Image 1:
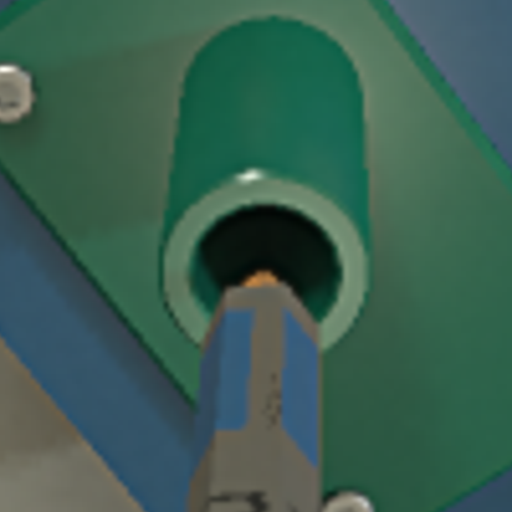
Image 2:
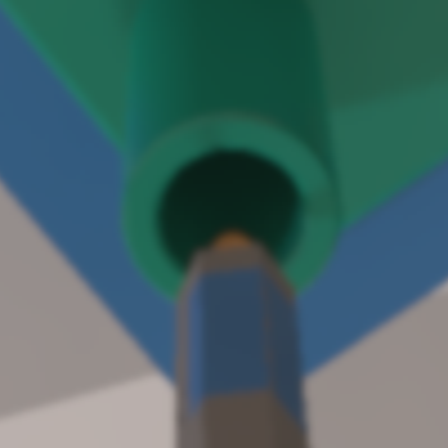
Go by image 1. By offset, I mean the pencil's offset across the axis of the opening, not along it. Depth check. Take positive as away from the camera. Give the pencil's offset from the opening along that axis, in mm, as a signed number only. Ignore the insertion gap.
-0.7
